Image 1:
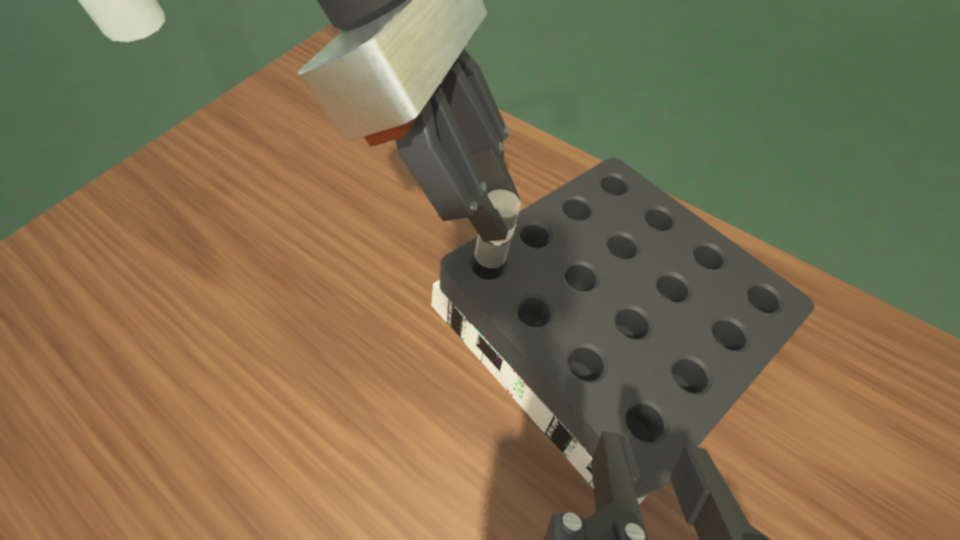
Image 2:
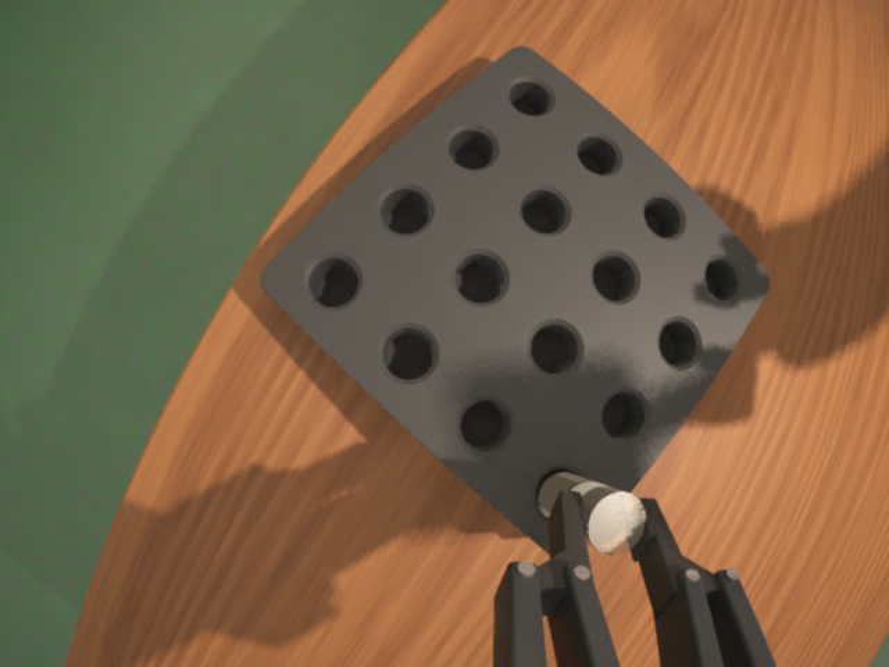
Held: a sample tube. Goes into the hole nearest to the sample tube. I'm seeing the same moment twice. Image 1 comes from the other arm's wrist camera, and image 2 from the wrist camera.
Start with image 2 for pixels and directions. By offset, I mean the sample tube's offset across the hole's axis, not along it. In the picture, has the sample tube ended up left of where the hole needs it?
Yes
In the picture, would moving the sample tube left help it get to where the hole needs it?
No
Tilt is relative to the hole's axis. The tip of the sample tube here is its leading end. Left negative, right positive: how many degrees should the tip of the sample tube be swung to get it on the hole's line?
3°
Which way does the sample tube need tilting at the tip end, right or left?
Right
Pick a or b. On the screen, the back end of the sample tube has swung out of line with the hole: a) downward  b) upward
b
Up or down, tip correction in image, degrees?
Up 2°
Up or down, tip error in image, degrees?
Down 2°
